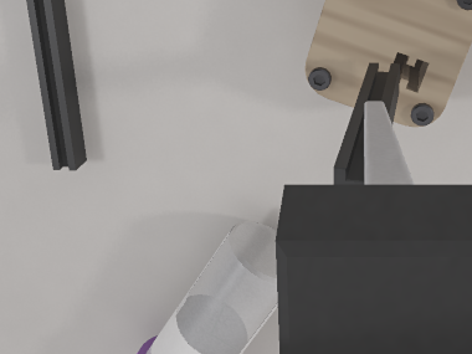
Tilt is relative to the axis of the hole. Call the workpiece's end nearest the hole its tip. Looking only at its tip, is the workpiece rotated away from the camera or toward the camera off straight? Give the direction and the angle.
Toward the camera, 2°

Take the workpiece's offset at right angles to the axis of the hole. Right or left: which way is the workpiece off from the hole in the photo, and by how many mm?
Left, 6.1 mm

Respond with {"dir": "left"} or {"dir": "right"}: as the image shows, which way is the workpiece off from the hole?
{"dir": "left"}

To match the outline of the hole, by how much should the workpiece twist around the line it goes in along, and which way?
Clockwise, 18°.

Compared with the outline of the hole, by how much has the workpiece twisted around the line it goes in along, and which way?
Anticlockwise, 18°.

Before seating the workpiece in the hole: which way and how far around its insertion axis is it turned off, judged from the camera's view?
counterclockwise 18°
